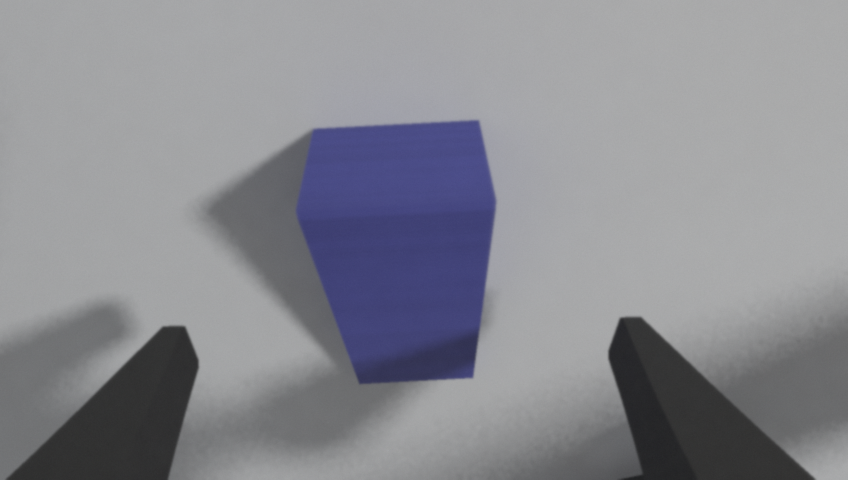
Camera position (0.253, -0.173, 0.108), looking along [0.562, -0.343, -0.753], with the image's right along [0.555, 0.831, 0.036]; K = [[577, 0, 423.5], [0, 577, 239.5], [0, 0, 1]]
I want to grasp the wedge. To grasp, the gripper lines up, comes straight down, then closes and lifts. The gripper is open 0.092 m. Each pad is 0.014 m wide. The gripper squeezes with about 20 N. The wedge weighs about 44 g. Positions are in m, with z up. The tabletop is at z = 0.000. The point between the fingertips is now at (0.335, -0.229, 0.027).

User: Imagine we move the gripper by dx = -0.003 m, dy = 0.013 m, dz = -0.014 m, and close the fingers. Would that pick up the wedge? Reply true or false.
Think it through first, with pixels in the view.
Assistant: Open fingertips: (238, 265) and (644, 258)
Their height above the table: 0.013 m
Way in: clear.
The fingers overlap it by 0.010 m from their tips.
Width at the pads: 0.034 m
Once gripped, the pads press on it head-on.
Weight: about 44 g
Center of mass: (405, 265), 0.004 m horizontally from the middle of where it's gripped
The pads can hold that.
Answer: true

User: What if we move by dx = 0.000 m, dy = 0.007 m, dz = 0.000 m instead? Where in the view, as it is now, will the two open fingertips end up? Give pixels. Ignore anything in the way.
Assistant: (216, 330) and (646, 321)

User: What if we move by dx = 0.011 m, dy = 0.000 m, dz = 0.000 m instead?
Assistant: (229, 367) and (630, 359)

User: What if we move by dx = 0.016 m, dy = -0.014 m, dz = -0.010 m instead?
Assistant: (215, 363) and (575, 355)

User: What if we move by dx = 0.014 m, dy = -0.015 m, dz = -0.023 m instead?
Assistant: (216, 322) and (556, 315)

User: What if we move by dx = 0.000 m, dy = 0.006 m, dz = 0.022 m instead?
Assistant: (183, 426) and (678, 414)

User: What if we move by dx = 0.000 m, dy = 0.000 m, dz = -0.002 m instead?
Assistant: (194, 337) and (611, 329)
